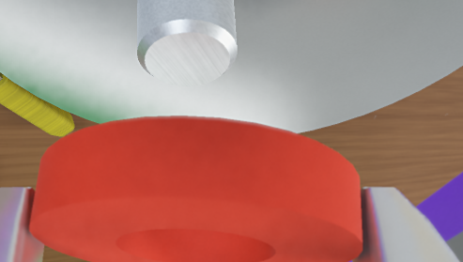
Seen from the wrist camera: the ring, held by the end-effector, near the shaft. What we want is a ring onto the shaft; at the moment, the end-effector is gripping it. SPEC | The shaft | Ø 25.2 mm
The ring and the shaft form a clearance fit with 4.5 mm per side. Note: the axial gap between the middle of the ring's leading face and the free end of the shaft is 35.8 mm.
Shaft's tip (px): [187, 61]
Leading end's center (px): [198, 191]
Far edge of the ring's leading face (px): [199, 231]
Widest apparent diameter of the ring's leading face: 319 px
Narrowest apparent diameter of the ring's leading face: 115 px
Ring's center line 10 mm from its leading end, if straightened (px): [200, 234]
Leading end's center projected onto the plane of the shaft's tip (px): [193, 56]

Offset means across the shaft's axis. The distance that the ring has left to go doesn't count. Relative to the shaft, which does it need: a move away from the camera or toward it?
away

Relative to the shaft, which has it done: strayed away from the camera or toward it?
toward

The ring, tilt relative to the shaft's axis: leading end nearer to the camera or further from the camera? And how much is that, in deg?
Nearer, 1 degree

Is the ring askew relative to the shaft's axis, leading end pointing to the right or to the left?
Right

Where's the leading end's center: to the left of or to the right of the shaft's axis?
Right
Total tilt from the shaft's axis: 5 degrees
